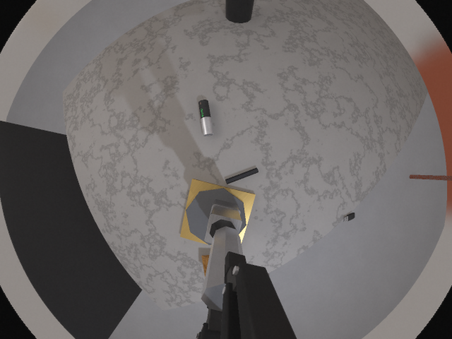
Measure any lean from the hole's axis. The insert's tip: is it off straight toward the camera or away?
Toward, by 2.7°.

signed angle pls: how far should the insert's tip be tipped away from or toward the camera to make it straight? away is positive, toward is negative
+2.7°

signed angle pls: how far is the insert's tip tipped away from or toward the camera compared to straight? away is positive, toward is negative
-2.7°

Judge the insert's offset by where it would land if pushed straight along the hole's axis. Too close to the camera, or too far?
Too far.

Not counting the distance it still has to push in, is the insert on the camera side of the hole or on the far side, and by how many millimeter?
On the far side, 6.1 mm.

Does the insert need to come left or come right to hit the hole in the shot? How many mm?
Left, 4.4 mm

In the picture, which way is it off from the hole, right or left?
right
